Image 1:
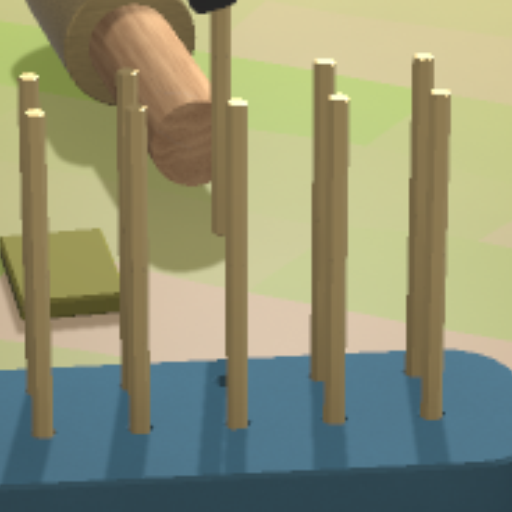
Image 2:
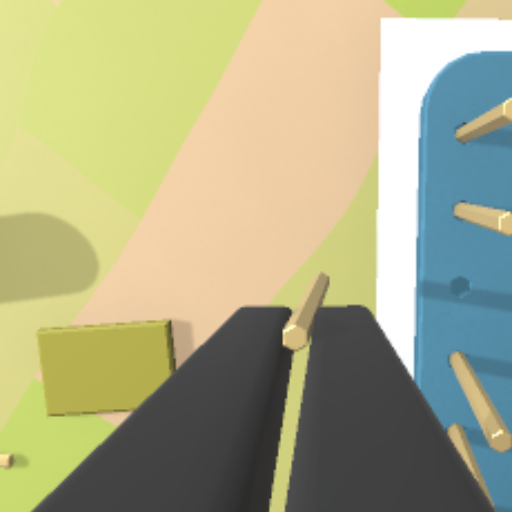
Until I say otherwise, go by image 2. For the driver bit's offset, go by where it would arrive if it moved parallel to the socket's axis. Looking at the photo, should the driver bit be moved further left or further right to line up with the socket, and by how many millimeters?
Further right, 25 mm
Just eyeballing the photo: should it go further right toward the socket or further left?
It should go further right.
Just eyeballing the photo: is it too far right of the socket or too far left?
It's too far left.
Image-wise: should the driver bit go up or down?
Down
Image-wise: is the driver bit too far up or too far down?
Too far up
